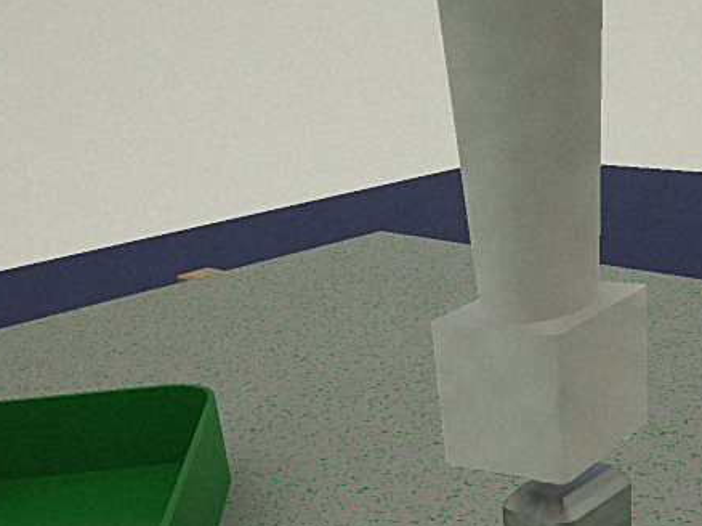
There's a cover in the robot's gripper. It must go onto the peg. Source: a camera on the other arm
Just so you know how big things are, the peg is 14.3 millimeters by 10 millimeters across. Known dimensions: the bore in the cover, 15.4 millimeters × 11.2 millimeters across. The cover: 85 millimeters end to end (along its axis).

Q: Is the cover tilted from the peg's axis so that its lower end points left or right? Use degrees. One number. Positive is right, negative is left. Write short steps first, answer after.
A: Lower end at (549, 443)
30 mm back along its center line: (532, 160)
If it were straight, that would be at (536, 160)
The difference has a component of 4.8 px left
At about 10.12 px/mm, that's 4.8 / 10.12 = 0.5 mm
Its tail end leans asin(0.5 / 30) = 1° that way, so its lower end points right
Final answer: 1
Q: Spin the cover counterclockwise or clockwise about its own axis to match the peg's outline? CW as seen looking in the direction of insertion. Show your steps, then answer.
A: Across its lower end, its midline runs from (491, 434) to (611, 452)
Matched to the peg, that would run from (495, 432) to (608, 455)
So it's rolled about 6° counterclockwise
Final answer: Clockwise
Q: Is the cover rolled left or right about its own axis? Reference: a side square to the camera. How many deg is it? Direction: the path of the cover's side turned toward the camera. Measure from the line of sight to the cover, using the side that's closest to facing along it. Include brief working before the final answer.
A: Across its lower end, its midline runs from (491, 434) to (611, 452)
Square to the camera, that would run from (480, 448) to (619, 438)
So it's rolled about 31° left
Final answer: 31° left
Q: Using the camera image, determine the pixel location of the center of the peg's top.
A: (566, 476)
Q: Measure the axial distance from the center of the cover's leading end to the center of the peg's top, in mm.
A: 4.3
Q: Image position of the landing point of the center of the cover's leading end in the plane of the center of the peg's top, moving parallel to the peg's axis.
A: (551, 478)
